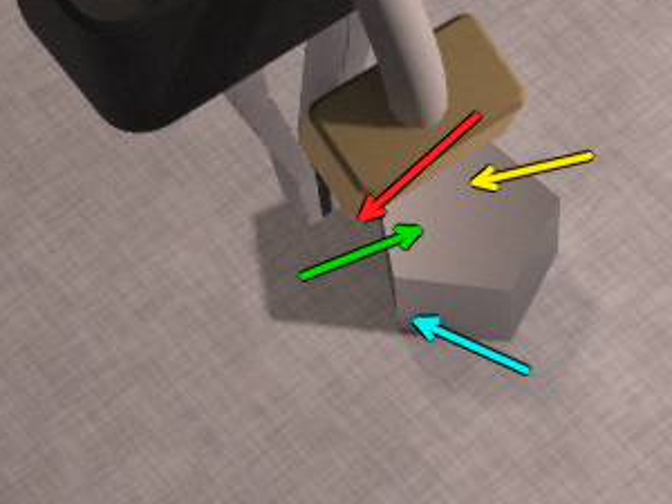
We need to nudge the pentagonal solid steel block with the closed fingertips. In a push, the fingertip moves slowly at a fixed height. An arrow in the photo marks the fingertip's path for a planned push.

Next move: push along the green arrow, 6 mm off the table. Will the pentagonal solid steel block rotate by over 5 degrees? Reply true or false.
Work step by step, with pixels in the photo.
The push goes from [303, 276] to [417, 230].
In the photo, it goes mostly right.
The center of mass is at [464, 241]. Projected to the push's height, it's at [464, 259].
The push's line passes above the center of mass.
Pushing right, above the center of mass, turns it clockwise.
Answer: true
